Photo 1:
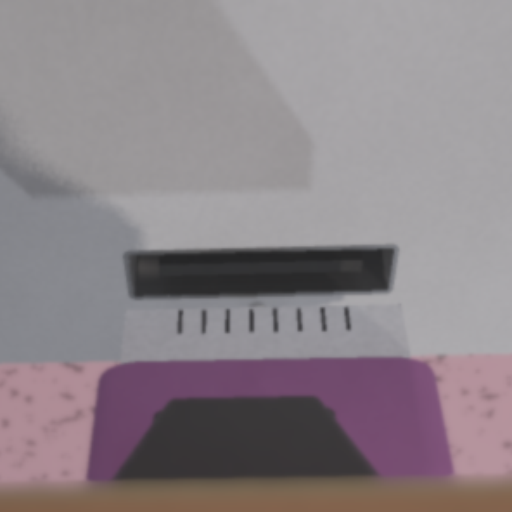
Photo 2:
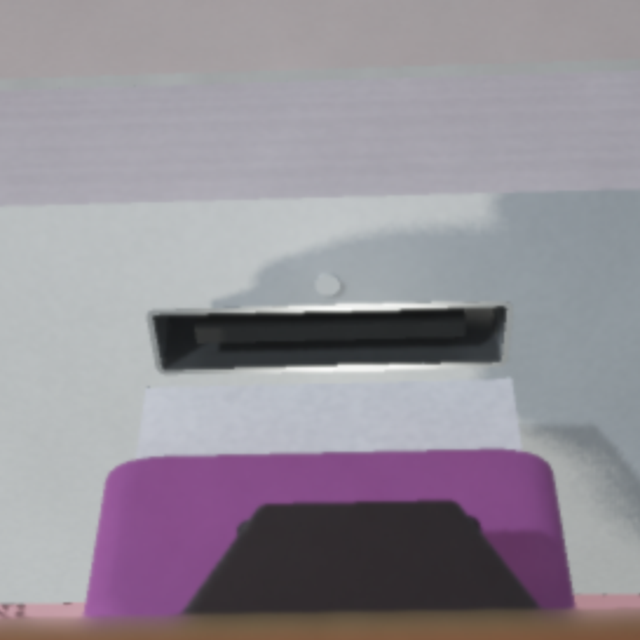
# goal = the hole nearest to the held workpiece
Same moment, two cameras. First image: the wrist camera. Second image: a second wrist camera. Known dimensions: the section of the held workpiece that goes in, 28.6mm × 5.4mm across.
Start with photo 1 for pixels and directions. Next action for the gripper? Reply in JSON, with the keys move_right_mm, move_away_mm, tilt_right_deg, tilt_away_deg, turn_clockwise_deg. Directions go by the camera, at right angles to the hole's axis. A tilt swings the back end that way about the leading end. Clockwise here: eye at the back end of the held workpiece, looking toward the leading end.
{"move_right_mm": -0.1, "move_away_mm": -0.1, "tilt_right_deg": 0, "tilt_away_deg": 0, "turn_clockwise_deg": 0}
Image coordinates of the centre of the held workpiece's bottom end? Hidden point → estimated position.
(262, 324)
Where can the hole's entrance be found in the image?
(260, 272)
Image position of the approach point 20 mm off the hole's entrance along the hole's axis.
(265, 407)
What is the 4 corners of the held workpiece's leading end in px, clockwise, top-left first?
(126, 308), (401, 302), (394, 340), (132, 345)
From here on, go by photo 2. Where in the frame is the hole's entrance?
(329, 338)
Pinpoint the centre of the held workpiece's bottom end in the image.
(328, 406)
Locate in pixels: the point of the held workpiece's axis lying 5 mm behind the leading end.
(329, 451)
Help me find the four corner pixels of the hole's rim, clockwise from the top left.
(152, 314), (507, 305), (501, 362), (162, 370)
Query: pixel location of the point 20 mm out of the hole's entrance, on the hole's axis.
(329, 518)
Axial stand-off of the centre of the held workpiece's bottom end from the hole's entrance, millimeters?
8.3 mm
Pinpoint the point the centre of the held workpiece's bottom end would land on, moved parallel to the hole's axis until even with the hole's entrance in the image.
(329, 338)
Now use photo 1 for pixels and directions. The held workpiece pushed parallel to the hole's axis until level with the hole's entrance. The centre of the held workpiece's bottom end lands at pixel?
(260, 273)
